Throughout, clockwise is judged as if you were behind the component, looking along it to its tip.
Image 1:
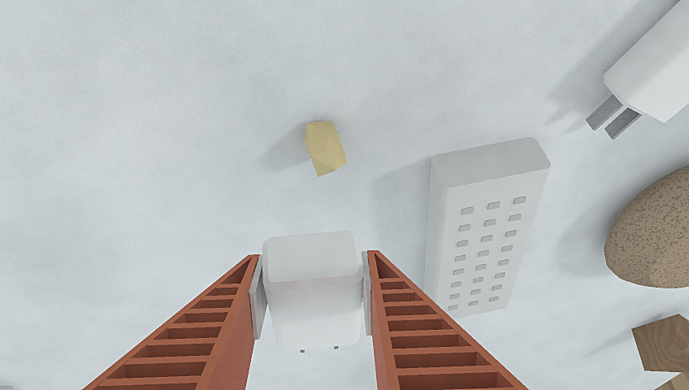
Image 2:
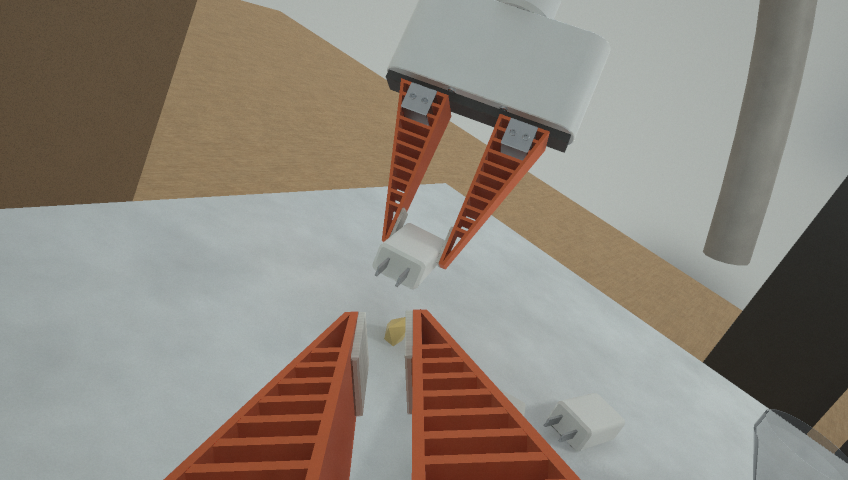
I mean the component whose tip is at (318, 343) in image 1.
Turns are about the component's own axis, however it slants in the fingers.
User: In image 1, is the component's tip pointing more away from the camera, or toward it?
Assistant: Away
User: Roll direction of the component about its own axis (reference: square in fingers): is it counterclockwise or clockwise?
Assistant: Counterclockwise
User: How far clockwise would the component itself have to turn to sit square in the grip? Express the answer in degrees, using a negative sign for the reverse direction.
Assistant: 5
